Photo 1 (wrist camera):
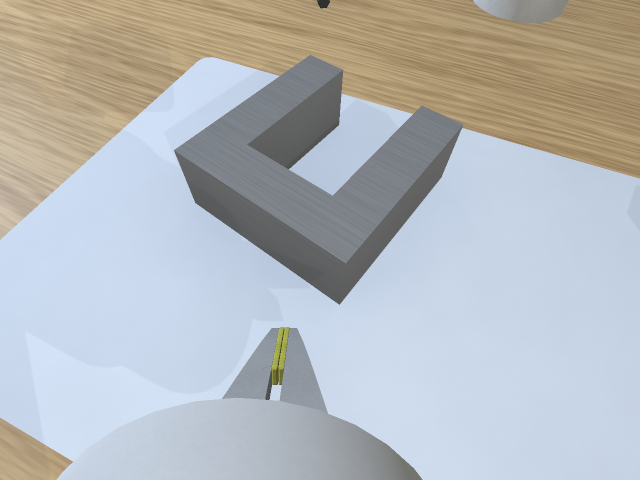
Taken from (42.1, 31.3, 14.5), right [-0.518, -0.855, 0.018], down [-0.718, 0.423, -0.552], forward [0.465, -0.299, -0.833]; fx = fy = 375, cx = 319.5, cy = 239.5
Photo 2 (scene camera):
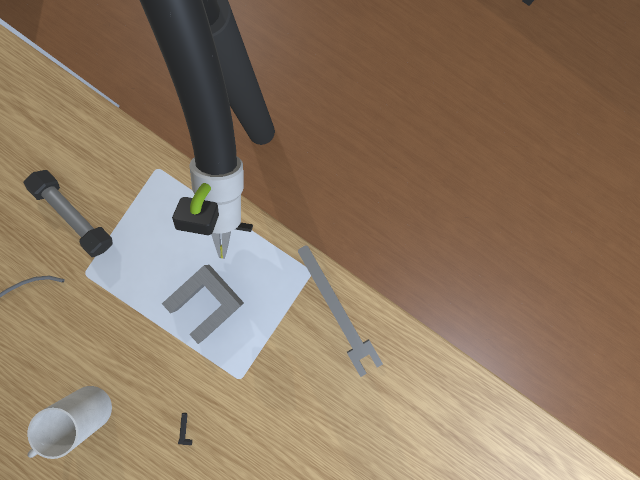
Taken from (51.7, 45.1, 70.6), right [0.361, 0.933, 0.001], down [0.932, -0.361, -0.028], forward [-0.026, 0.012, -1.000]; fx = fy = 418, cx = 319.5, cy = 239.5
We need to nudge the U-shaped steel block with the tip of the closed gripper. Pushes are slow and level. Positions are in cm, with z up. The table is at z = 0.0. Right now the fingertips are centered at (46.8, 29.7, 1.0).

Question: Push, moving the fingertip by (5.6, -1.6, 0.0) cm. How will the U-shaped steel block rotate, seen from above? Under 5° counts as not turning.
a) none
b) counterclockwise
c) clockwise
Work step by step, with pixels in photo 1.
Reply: The push goes from (284, 334) to (257, 213).
In photo 1, it goes mostly up.
The center of mass is at (314, 174). Projected to the push's height, it's at (314, 185).
The push's line passes left of the center of mass.
Pushing up, left of the center of mass, turns it clockwise.
Answer: c
